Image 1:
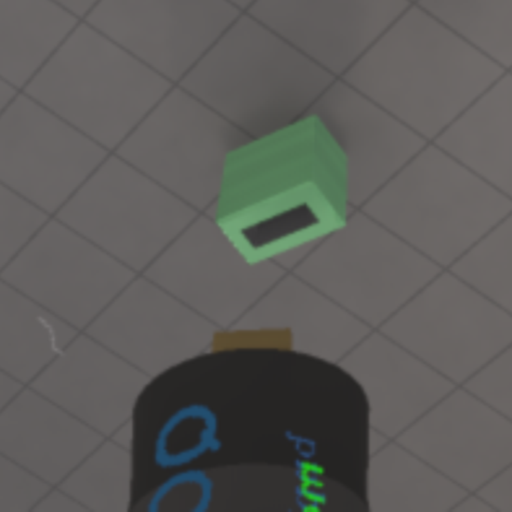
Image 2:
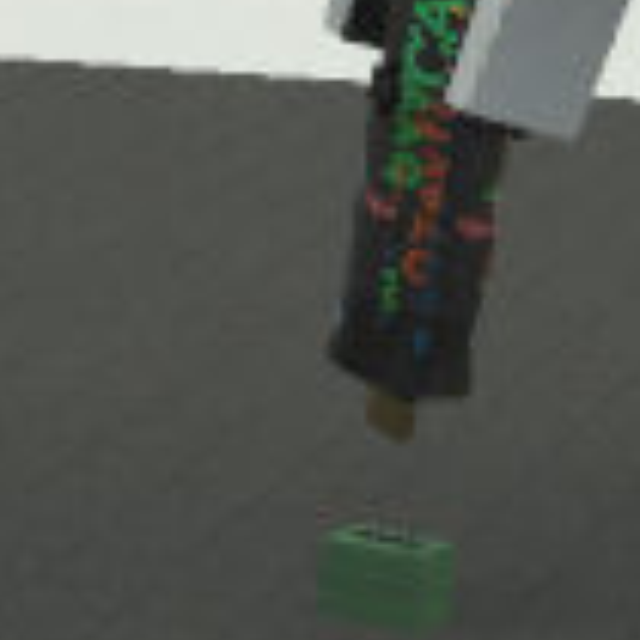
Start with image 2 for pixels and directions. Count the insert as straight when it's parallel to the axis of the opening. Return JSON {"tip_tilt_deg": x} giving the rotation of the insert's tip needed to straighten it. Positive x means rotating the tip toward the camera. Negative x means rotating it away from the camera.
{"tip_tilt_deg": 3}
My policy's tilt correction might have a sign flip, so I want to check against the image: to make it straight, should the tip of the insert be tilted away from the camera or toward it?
The tip should be tilted toward the camera.
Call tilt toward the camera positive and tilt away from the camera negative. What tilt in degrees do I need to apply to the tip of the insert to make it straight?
+3°
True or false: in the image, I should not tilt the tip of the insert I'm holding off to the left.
True
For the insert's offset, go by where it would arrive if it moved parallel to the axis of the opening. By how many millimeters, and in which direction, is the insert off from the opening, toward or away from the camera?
1.7 mm away from the camera
